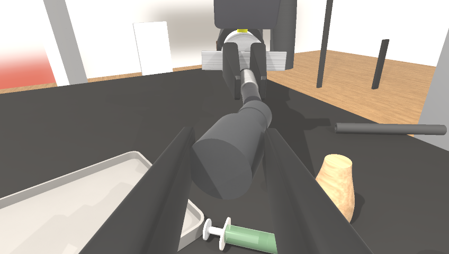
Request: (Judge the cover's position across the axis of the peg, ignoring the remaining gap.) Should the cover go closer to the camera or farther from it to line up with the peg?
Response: Farther
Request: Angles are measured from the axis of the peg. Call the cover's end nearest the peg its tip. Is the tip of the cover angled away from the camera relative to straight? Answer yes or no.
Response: yes
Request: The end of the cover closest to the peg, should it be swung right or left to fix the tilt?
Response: It should be swung left.
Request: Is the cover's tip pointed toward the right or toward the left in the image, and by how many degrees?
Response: Toward the right, 18°
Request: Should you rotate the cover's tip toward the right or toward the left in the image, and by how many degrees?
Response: Toward the left, 18°
